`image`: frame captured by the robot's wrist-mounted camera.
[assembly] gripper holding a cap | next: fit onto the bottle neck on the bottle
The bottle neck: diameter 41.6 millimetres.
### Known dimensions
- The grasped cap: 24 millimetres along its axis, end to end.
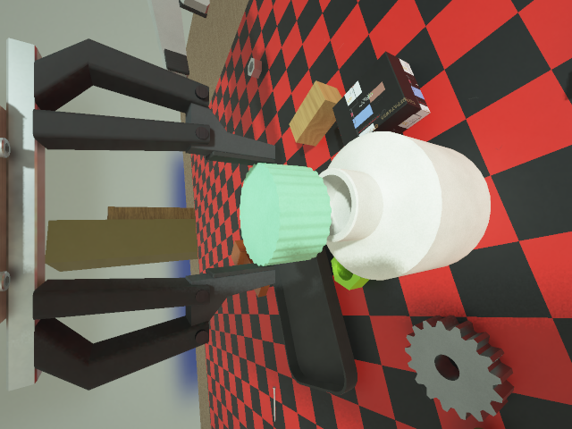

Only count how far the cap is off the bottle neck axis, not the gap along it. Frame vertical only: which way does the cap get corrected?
Toward the top
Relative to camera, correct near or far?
Far
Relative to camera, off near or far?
Near
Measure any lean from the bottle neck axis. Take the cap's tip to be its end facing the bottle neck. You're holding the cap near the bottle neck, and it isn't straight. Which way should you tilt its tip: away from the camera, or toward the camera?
away
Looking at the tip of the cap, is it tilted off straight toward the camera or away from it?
Toward
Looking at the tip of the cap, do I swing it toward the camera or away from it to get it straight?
Away
